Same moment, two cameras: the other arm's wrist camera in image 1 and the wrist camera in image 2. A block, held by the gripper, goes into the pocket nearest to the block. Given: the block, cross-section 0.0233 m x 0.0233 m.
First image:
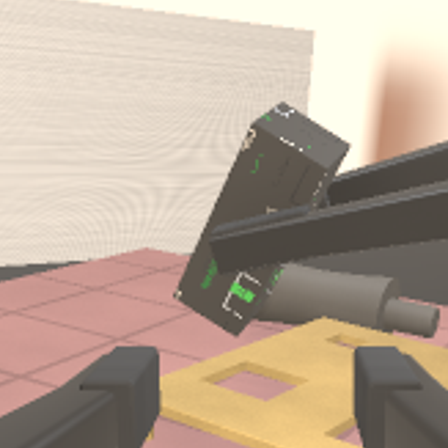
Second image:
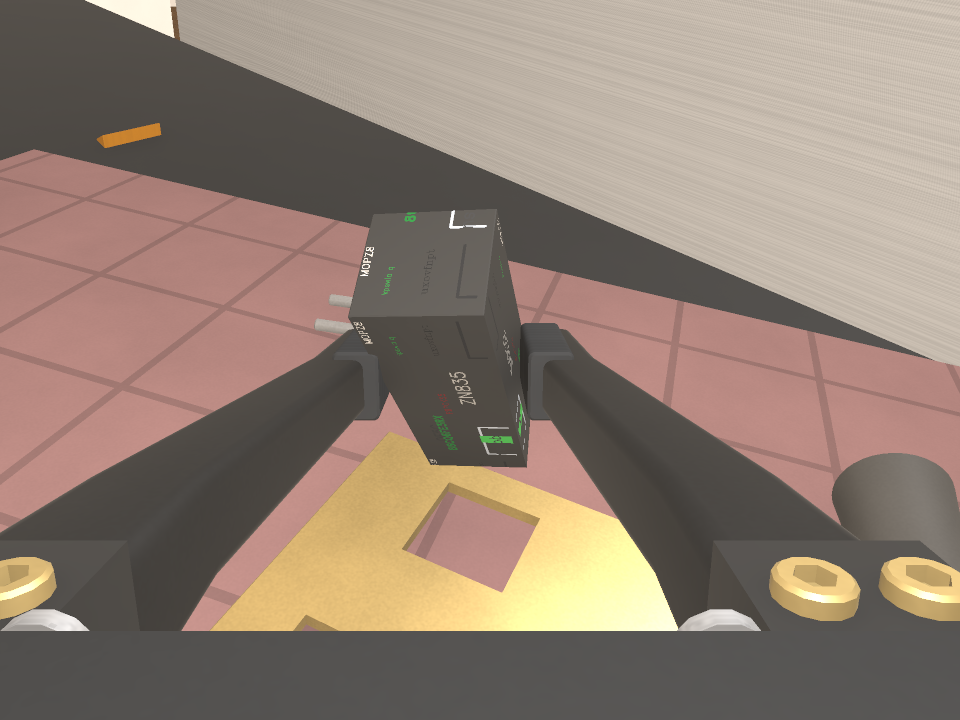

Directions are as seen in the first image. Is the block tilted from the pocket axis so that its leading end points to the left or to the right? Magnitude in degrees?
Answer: 20° left
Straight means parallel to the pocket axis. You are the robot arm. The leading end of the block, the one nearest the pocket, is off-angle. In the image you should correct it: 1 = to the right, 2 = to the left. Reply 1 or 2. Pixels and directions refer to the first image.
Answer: 1
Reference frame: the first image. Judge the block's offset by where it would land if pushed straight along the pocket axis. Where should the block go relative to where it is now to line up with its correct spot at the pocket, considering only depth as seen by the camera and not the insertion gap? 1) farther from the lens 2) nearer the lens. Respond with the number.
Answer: 2
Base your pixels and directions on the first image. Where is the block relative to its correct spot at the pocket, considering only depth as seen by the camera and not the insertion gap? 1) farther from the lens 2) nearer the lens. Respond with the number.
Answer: 1
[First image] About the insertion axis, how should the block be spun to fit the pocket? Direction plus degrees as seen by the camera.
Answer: CW 17°
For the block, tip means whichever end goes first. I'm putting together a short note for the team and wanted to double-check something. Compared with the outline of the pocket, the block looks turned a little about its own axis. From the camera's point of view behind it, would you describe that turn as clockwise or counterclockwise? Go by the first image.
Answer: Counterclockwise
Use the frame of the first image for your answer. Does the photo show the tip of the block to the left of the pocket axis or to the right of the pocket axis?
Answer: left
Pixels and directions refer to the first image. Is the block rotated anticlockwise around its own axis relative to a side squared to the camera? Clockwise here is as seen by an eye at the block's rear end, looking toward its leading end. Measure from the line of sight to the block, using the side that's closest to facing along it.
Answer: no
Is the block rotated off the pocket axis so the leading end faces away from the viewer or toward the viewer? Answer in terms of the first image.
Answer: away
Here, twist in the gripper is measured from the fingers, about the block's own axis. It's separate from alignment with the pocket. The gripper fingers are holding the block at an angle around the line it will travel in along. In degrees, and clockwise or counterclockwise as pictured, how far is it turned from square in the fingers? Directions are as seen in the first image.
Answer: 6 degrees, clockwise
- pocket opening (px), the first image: (255, 379)
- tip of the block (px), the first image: (219, 301)
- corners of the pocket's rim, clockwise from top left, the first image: (198, 379), (246, 360), (310, 380), (265, 401)
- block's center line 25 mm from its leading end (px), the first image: (250, 239)
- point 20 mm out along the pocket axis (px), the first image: (259, 320)
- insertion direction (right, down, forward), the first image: [-0.08, 0.93, 0.35]
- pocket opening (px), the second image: (473, 533)
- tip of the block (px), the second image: (483, 422)
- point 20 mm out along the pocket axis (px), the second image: (482, 474)
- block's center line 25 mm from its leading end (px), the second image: (464, 370)
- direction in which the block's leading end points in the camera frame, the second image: [0.17, 0.53, 0.83]
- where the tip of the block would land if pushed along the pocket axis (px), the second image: (472, 494)
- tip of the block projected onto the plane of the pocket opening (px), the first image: (215, 374)
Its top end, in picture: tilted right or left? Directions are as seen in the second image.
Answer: left
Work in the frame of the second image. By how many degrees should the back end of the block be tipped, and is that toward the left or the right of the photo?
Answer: 13°, toward the right.
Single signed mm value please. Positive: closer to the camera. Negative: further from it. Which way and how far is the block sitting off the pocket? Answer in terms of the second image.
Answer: -13
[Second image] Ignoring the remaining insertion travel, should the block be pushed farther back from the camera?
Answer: No.
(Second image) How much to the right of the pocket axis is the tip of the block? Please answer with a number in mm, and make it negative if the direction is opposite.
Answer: -2
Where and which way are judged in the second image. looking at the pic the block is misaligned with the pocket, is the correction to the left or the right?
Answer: to the right
